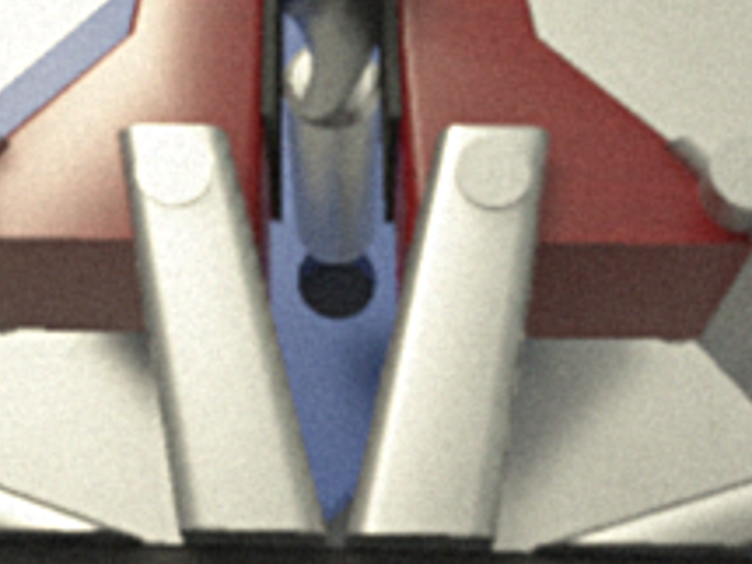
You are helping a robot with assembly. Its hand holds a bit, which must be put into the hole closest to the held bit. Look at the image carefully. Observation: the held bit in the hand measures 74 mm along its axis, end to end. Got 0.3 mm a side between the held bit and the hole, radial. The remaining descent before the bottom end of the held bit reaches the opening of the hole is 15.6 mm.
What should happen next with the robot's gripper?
It's lined up and straight, so guide it straight in.
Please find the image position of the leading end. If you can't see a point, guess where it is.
(335, 226)
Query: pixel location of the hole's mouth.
(336, 279)
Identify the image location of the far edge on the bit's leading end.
(335, 195)
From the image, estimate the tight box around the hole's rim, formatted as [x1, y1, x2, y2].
[296, 241, 376, 319]
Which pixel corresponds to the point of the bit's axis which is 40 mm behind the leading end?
(331, 42)
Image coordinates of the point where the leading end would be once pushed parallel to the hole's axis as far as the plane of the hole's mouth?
(336, 278)
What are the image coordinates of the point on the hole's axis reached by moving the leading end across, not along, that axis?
(336, 227)
